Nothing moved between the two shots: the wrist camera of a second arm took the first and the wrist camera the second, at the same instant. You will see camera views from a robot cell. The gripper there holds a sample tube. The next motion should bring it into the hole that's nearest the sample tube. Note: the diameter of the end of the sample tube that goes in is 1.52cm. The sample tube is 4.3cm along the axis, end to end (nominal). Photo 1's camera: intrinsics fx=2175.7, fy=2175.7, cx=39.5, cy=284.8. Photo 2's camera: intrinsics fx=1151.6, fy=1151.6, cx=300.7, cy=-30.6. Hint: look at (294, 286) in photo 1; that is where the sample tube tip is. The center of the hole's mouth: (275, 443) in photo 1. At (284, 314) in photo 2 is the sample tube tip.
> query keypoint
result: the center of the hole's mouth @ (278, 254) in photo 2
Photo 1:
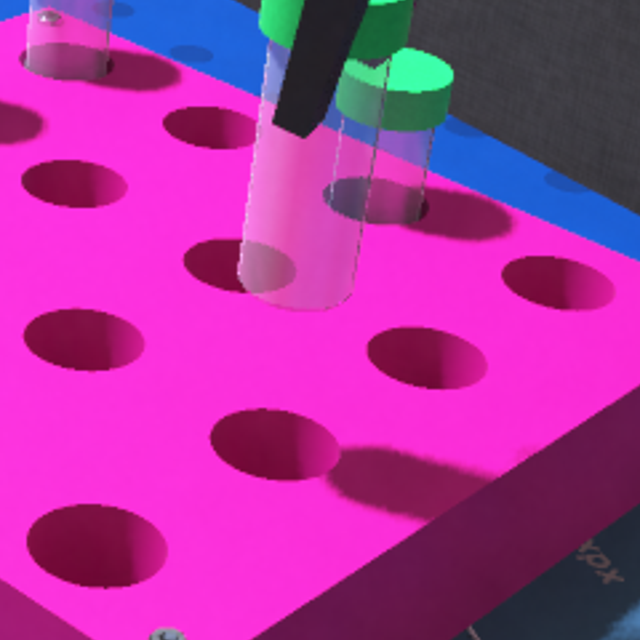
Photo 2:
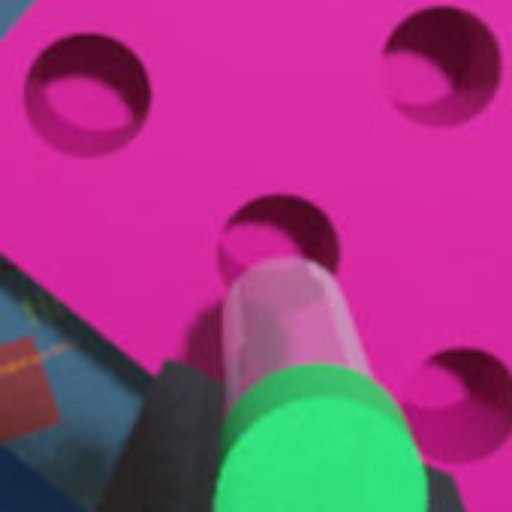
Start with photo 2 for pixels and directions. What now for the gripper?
It's lined up and straight, so slide it straight in.
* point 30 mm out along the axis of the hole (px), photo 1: (303, 251)
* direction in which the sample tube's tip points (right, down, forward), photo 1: [-0.07, 0.87, 0.48]
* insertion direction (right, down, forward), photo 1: [-0.07, 0.87, 0.49]
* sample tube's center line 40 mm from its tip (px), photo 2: (318, 482)
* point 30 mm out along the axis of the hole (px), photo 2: (295, 333)
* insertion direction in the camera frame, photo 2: [-0.09, -0.07, 0.99]
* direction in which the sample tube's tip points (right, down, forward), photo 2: [-0.09, -0.07, 0.99]
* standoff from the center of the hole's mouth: 25 mm
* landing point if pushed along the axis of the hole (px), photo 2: (271, 250)
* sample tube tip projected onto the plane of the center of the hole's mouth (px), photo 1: (271, 447)
